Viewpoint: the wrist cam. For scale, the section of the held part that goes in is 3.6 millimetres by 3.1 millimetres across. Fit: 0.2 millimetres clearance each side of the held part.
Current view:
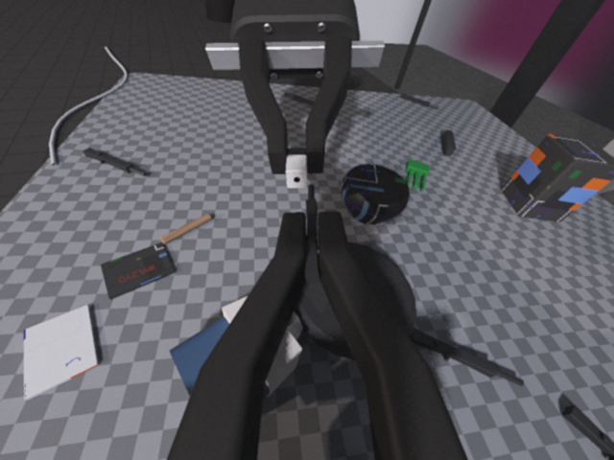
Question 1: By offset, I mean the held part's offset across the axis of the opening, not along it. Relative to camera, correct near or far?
Near
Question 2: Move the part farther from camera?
No
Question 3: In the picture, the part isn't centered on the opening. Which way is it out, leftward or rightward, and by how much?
Rightward, 7.5 mm
